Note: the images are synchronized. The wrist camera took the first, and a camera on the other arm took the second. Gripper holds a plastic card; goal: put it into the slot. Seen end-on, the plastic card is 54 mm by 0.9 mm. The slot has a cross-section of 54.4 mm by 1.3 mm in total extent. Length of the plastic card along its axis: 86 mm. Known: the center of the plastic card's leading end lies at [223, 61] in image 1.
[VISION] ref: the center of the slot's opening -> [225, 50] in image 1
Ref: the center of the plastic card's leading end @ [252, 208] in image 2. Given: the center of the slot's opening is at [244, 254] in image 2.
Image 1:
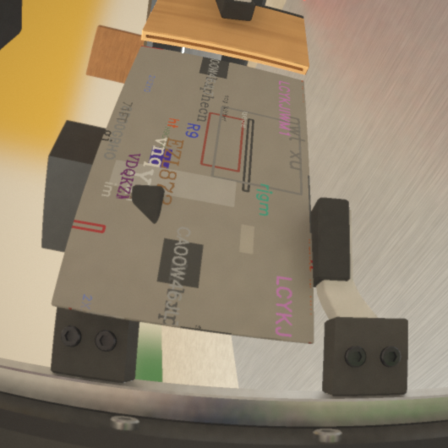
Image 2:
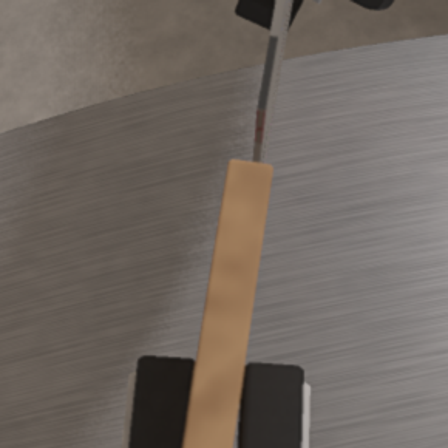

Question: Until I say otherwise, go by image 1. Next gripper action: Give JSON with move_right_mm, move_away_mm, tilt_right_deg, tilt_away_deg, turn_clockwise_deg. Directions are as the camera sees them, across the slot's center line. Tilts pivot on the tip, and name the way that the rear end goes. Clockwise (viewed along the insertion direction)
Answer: {"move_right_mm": 0.2, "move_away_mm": -0.1, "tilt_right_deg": 0, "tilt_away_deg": 0, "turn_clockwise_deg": 0}
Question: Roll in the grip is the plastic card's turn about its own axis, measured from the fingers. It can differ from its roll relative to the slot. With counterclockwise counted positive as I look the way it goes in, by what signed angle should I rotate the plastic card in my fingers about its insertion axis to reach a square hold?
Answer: 11°
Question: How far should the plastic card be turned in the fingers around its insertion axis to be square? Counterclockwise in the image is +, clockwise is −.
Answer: 11°
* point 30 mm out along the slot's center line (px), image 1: [216, 108]
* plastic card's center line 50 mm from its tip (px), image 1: [203, 182]
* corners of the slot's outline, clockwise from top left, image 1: [149, 34], [301, 67], [300, 70], [148, 38]
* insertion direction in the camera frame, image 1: [0.03, -0.86, 0.50]
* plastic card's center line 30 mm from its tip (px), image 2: [282, 27]
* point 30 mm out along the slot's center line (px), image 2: [274, 63]
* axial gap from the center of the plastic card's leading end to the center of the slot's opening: 6.6 mm
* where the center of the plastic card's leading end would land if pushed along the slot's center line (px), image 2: [244, 253]
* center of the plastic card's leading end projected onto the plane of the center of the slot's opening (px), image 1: [225, 51]
